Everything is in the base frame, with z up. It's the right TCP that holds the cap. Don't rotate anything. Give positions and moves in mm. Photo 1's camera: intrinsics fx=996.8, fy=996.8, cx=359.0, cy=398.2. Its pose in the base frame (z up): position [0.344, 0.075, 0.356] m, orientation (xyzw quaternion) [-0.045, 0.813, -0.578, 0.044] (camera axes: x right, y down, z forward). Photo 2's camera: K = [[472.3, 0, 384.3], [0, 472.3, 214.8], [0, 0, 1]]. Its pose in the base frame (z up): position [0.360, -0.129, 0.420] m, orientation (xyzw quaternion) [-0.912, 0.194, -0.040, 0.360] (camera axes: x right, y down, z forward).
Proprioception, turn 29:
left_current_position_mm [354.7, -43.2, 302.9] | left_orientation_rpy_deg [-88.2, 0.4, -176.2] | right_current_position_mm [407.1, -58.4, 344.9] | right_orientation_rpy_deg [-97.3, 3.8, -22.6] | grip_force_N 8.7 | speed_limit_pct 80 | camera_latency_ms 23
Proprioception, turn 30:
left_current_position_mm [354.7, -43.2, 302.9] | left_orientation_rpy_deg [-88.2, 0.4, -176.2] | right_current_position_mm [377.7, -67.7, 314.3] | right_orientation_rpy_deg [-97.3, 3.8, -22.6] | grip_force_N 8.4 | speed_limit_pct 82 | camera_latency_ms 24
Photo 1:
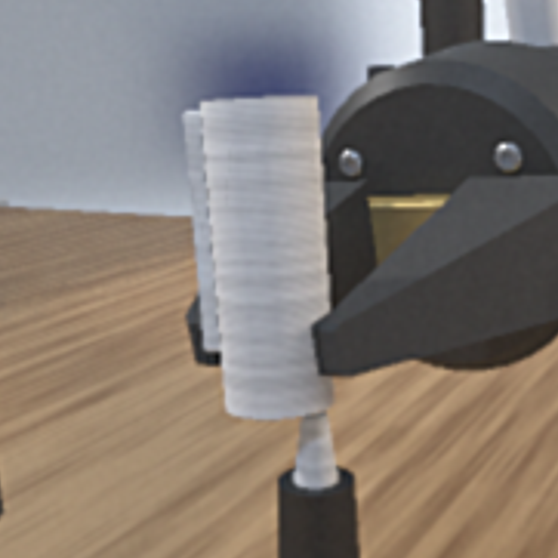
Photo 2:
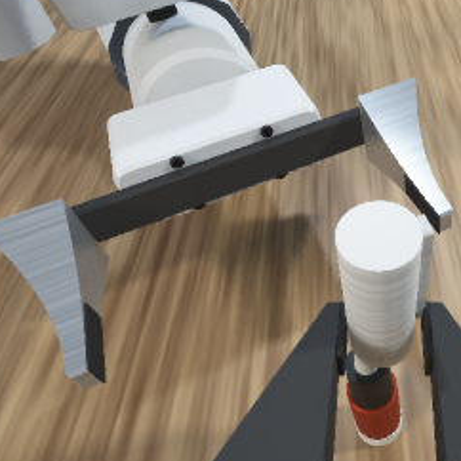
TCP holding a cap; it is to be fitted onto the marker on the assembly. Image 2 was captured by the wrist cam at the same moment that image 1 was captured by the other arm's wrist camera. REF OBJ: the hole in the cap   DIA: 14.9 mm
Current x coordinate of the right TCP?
377.7
